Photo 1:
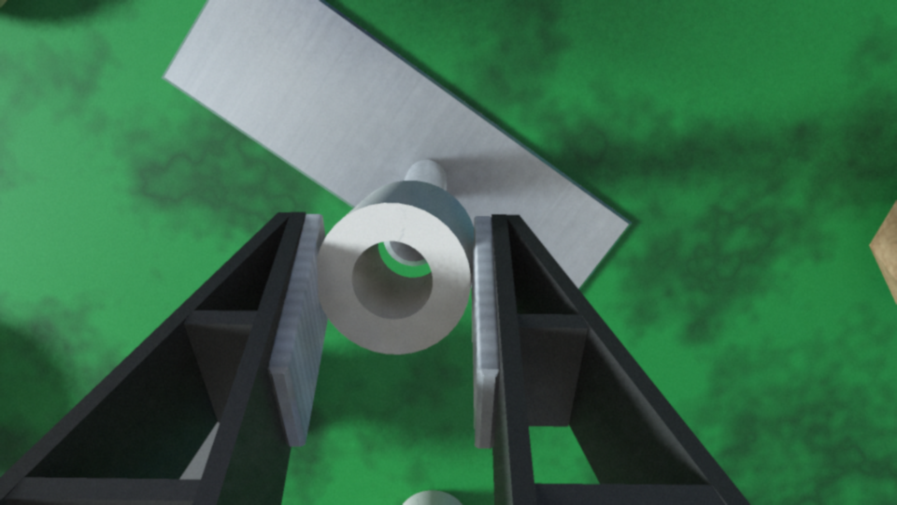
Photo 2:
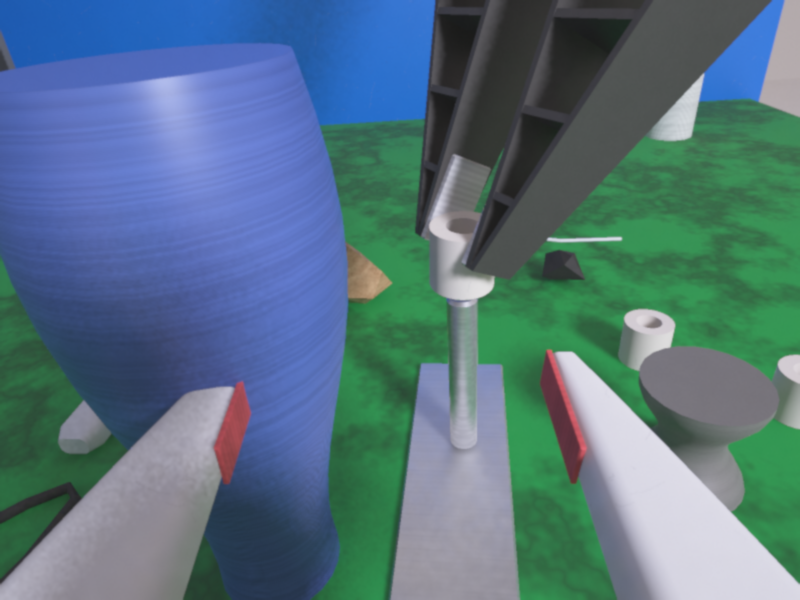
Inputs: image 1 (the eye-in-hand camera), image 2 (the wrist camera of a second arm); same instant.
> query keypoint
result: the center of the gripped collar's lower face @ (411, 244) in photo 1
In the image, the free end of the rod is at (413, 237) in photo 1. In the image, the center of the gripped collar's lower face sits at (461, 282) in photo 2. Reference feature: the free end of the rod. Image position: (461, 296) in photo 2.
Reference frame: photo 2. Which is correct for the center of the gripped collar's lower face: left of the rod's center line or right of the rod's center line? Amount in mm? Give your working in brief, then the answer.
Leading end at (461, 282), rod at (461, 296)
Gap along the axis ≈ 4.9 mm
Pushed straight on, it lands at (461, 296)
Its miss has a component of 0.2 px left
Scale that way ≈ 3.25 px/mm
Offset = 0.2 / 3.25 = 0.1 mm
Answer: Left, 0.1 mm
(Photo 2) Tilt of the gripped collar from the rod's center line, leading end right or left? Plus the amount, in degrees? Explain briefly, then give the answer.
Leading end at (461, 282)
10 mm back along its center line: (462, 254)
If it were straight, that would be at (461, 253)
The difference has a component of 1.3 px right
At about 3.41 px/mm, that's 1.3 / 3.41 = 0.4 mm
Its back end leans asin(0.4 / 10) = 2° that way, so its leading end points left
Answer: Left, 2°
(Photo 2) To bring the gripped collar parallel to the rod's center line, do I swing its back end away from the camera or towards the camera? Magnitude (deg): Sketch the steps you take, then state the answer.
Leading end at (461, 282)
10 mm back along its center line: (462, 254)
If it were straight, that would be at (461, 253)
The difference has a component of 0.9 px towards the camera
At about 1.49 px/mm, that's 0.9 / 1.49 = 0.6 mm
Its back end leans asin(0.6 / 10) = 3° that way, so its leading end points away from the camera
Answer: Away, 3°
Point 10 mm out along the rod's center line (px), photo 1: (409, 253)
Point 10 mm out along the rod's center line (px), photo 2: (461, 267)
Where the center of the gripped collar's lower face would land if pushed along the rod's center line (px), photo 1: (413, 237)
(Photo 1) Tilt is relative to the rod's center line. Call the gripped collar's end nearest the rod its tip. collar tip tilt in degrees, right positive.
4
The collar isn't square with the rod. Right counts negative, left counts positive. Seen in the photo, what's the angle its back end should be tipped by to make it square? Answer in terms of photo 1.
-4°
